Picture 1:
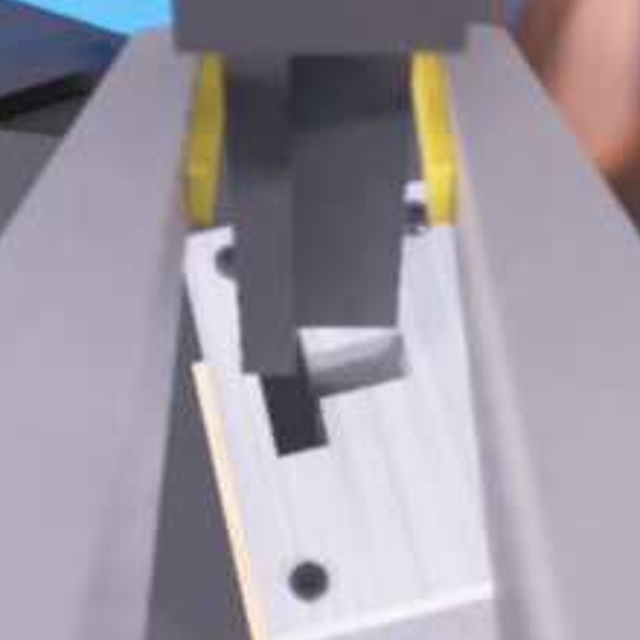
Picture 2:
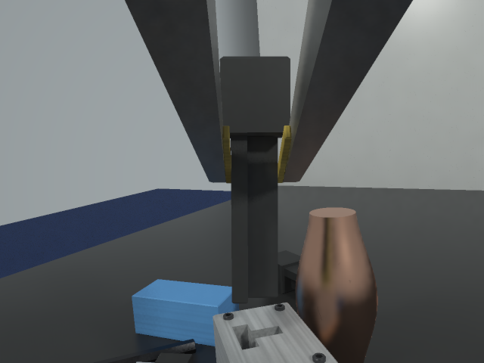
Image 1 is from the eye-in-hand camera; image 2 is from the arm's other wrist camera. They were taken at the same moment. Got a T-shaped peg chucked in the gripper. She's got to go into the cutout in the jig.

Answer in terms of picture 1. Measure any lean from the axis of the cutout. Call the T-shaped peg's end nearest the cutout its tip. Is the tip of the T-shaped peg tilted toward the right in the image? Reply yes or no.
no
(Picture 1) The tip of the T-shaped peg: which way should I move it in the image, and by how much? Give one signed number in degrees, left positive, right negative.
-4°
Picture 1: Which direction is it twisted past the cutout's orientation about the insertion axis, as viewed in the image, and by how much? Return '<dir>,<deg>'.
clockwise,13
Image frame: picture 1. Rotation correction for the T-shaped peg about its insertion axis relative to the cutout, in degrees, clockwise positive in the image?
-13
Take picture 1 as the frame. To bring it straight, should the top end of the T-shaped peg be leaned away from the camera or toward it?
Lean it 3 degrees toward the camera.
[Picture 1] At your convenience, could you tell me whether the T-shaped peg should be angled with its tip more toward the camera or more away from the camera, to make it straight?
Away
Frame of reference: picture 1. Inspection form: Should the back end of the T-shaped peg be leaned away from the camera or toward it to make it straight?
The back end should be leaned 3° toward the camera.
